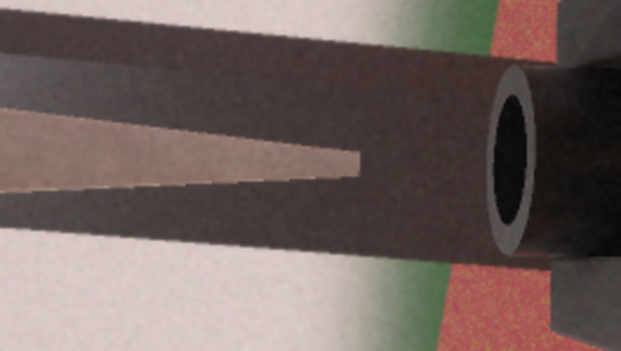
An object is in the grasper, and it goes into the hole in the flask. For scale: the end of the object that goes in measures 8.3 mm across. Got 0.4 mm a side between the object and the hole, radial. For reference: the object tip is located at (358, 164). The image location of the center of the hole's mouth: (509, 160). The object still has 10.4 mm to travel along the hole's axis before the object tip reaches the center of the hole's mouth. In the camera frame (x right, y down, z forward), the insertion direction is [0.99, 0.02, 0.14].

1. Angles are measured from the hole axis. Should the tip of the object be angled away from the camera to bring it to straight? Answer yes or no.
yes
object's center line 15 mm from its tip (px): (141, 156)
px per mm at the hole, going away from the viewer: 3.7
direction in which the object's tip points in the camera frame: [0.99, 0.03, 0.10]
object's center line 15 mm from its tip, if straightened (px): (141, 157)
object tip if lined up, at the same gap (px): (361, 155)
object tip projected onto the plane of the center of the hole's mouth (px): (504, 169)
